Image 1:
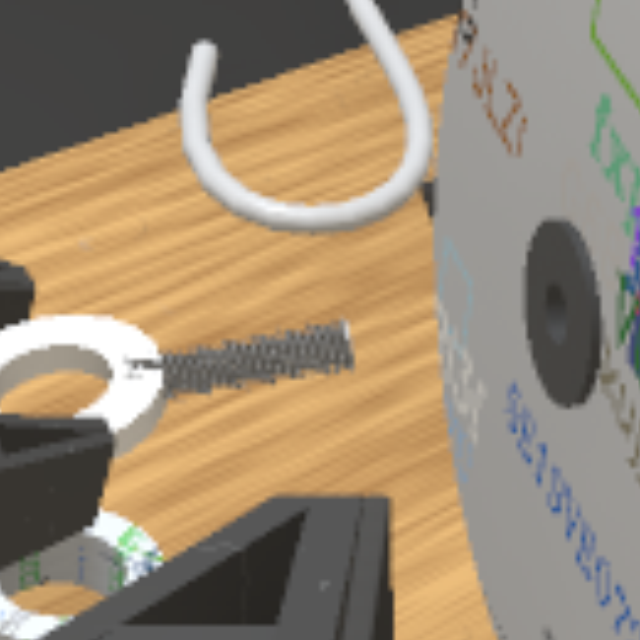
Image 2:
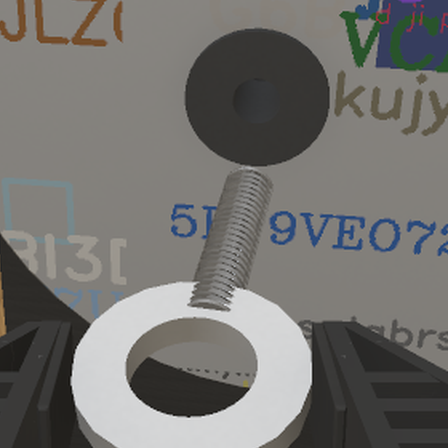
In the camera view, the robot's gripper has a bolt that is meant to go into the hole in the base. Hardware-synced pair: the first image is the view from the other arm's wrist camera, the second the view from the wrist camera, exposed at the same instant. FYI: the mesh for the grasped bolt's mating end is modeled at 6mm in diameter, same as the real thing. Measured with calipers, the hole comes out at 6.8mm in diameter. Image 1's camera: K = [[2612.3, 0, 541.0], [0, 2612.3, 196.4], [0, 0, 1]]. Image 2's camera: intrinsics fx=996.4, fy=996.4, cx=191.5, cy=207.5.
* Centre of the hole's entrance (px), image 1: (556, 313)
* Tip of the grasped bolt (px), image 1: (350, 344)
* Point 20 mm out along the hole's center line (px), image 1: (378, 329)
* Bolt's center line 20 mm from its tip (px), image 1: (160, 377)
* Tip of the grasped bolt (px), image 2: (249, 184)
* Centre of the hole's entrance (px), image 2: (256, 101)
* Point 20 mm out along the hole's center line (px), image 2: (247, 163)
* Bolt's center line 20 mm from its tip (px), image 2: (215, 298)
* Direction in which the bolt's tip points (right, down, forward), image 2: [0.22, -0.62, 0.75]
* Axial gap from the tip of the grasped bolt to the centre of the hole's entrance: 23.2 mm
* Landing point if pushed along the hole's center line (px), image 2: (259, 109)
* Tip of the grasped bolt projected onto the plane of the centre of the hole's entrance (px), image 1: (556, 325)

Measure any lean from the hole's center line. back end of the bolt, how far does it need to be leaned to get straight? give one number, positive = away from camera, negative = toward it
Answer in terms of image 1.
-12°

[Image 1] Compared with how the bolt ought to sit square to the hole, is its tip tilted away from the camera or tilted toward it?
Toward it

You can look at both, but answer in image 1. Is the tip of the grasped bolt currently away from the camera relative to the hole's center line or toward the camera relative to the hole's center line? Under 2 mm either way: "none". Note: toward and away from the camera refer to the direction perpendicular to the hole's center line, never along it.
none

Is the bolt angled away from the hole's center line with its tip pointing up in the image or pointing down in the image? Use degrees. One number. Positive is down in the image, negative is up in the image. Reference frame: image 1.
-5

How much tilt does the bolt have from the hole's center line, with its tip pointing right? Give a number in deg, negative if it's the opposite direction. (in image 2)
5

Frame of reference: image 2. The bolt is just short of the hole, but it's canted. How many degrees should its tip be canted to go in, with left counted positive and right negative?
+5°

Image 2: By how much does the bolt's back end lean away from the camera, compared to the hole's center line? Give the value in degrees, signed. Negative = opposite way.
11

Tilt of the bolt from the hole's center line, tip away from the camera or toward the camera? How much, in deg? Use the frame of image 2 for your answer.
Toward, 11 degrees

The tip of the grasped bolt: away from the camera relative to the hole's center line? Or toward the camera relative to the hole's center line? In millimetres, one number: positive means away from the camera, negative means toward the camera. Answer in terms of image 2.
1.2

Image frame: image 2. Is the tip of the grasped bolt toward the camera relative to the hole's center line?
No
